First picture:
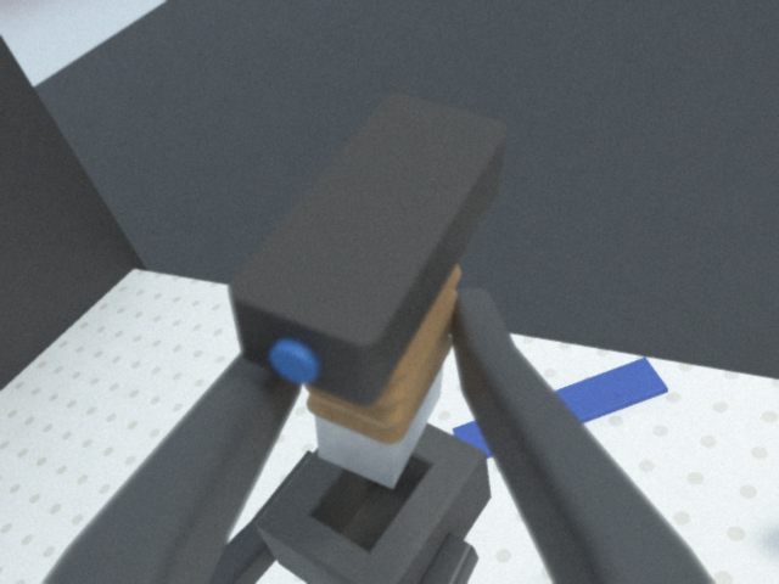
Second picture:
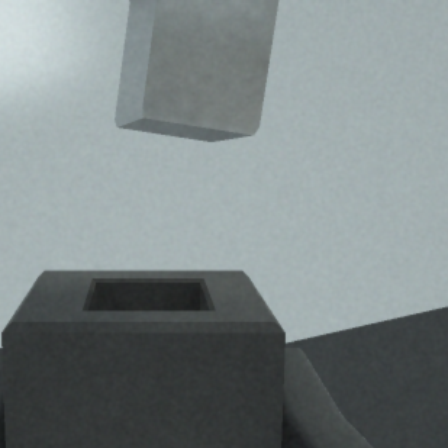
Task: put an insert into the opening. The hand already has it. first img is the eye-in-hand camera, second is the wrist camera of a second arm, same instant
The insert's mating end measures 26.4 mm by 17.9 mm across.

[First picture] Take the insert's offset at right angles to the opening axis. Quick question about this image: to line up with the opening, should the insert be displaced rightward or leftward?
It should be displaced leftward.

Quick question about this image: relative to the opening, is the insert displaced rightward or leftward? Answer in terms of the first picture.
It's displaced rightward.

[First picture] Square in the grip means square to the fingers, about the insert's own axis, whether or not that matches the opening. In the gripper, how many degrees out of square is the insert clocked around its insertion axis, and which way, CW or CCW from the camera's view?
25° CW

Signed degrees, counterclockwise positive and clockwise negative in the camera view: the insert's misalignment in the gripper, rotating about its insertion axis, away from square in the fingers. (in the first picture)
-25°

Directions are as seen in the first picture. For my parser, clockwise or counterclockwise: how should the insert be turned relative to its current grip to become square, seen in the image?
counterclockwise

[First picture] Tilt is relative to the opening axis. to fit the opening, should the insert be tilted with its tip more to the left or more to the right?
right

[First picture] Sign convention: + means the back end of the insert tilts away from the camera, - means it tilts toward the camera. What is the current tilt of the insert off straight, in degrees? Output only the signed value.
-3

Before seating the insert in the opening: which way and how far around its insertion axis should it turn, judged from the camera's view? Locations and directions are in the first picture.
clockwise 10°
